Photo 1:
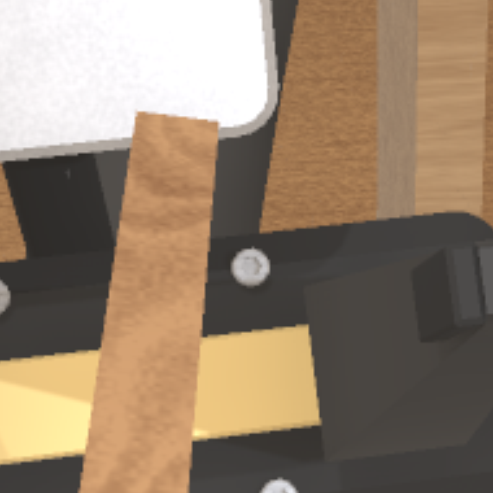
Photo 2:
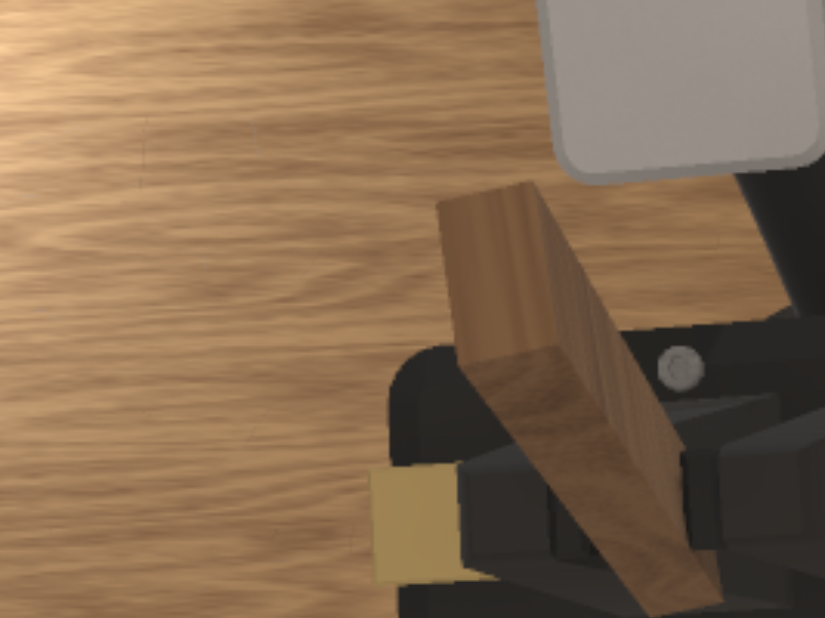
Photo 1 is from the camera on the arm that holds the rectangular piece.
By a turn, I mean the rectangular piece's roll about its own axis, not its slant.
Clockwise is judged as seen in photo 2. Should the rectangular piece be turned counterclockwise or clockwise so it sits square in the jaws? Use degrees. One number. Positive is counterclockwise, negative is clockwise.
-9
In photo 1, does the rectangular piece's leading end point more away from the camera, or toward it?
Away
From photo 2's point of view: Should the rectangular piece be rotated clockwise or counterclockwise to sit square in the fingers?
Clockwise
